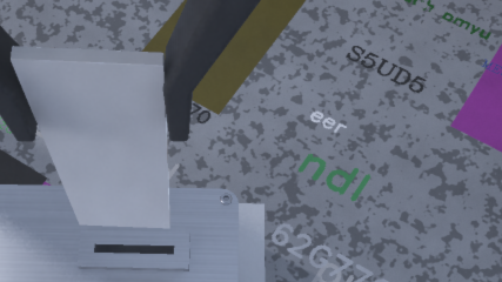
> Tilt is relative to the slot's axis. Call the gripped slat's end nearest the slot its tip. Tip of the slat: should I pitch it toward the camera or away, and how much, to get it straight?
Toward, 5°

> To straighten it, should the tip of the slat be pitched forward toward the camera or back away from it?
The tip should be pitched forward toward the camera.

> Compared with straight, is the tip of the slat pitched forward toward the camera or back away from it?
The tip is pitched back away from the camera.

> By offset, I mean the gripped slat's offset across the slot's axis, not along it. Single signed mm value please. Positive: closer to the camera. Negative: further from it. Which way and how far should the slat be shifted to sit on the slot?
-3
